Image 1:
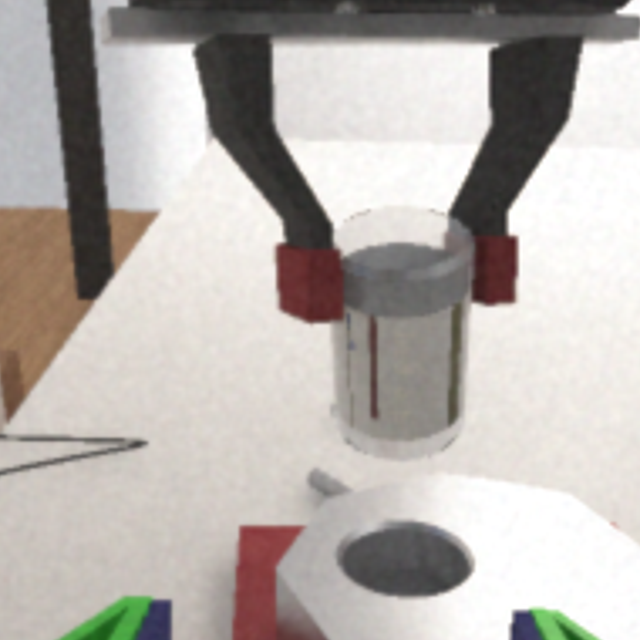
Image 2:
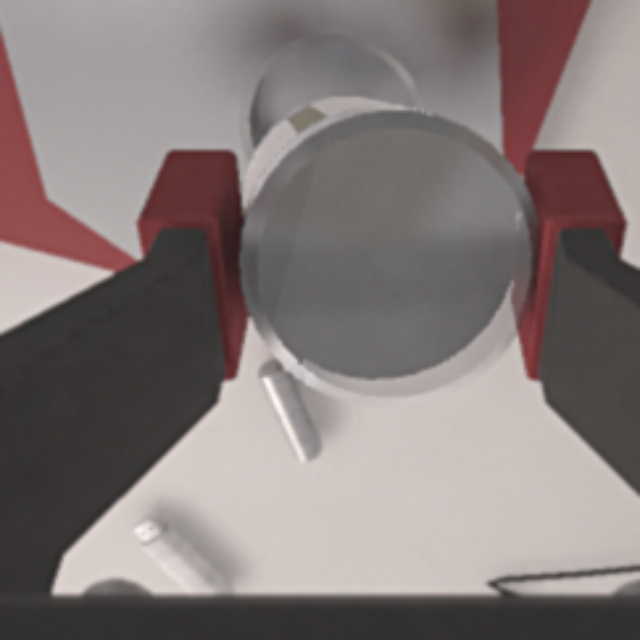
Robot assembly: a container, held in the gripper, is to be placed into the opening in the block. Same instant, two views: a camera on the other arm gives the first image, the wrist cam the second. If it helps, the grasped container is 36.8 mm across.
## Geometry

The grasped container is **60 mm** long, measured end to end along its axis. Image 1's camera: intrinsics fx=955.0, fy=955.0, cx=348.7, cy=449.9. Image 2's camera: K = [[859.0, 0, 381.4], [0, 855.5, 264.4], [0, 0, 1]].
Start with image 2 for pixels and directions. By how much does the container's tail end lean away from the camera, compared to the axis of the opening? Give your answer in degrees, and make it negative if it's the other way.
-13
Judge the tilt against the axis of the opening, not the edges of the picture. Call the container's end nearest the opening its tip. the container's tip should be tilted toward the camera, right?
yes
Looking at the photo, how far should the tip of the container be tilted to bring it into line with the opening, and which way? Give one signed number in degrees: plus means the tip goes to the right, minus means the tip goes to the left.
6°
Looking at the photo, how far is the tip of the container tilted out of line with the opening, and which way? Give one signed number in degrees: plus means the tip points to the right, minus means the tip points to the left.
-6°
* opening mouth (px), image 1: (405, 556)
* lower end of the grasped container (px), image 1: (399, 423)
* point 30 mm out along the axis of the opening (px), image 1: (411, 471)
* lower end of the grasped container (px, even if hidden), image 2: (345, 196)
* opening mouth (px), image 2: (332, 129)
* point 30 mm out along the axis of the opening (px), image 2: (325, 169)
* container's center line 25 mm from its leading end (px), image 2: (361, 218)
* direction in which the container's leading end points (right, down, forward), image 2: [-0.14, -0.22, 0.97]
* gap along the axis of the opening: 47 mm
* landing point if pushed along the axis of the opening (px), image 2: (352, 128)
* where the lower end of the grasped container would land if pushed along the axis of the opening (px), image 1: (392, 559)
